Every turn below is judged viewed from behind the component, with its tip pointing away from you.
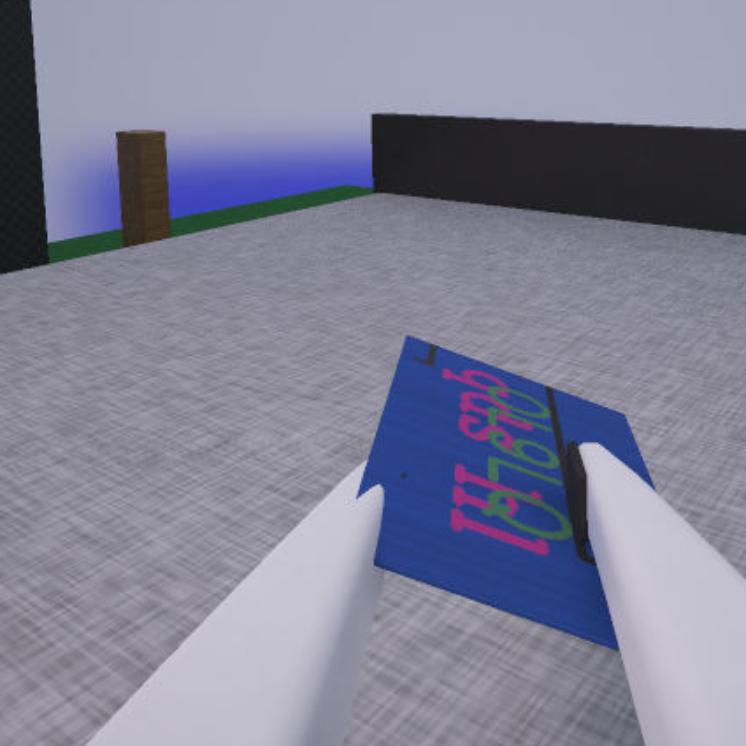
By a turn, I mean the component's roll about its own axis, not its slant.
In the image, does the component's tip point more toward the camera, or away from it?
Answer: Away

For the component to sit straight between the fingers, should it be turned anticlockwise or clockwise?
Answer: Anticlockwise
